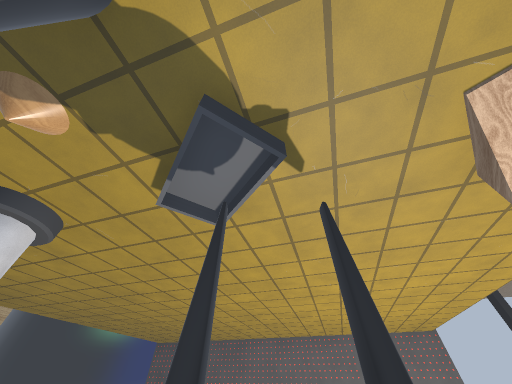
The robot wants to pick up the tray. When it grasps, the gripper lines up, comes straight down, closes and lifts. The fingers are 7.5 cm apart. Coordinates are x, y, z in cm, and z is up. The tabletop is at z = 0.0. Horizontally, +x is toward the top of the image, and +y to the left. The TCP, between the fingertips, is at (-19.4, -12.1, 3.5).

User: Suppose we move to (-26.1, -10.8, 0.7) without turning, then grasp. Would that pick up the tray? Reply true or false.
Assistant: false

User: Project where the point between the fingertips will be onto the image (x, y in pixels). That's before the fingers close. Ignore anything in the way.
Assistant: (257, 224)

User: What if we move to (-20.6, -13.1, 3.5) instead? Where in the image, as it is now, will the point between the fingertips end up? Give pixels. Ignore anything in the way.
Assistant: (284, 215)

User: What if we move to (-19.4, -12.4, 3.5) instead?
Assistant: (277, 205)

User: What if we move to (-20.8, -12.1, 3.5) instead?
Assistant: (272, 216)

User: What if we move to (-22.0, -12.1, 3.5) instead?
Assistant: (271, 224)
